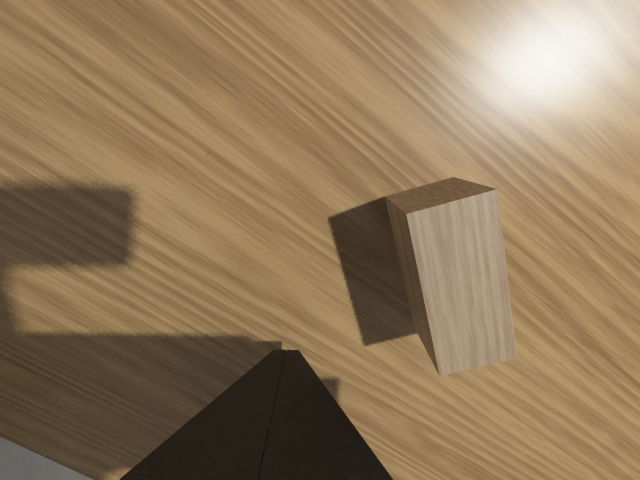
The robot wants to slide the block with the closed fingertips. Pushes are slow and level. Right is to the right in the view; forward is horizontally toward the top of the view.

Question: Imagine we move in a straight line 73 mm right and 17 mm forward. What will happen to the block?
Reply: It slides, and turns counterclockwise by about 55° (seen from above).
